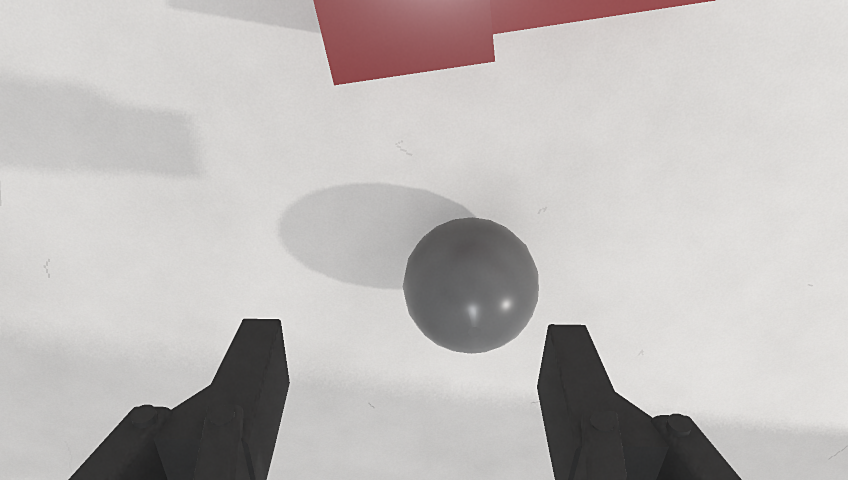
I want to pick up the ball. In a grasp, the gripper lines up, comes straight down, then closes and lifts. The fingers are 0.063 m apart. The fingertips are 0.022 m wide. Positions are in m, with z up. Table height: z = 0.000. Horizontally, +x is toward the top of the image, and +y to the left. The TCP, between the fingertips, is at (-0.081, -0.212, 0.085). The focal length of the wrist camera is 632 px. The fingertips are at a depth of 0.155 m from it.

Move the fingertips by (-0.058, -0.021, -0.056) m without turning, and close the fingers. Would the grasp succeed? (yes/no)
no
